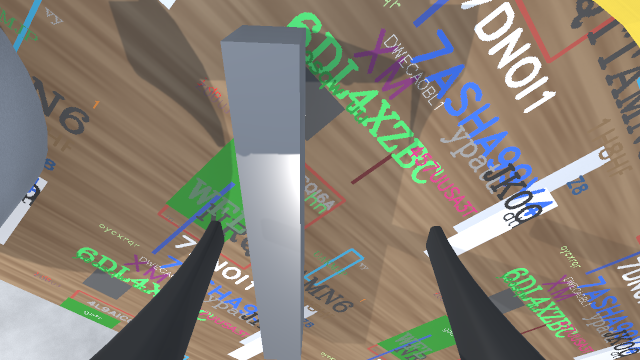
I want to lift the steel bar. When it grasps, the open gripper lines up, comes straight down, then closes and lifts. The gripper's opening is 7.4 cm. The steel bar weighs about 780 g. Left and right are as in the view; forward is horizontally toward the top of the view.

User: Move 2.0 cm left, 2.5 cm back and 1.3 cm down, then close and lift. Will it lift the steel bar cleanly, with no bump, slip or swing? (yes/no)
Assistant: yes

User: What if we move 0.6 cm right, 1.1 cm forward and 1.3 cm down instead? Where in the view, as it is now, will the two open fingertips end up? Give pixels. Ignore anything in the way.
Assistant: (243, 184) and (441, 188)

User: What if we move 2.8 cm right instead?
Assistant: (300, 232) and (507, 237)

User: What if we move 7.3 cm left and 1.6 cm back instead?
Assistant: (47, 256) and (233, 261)
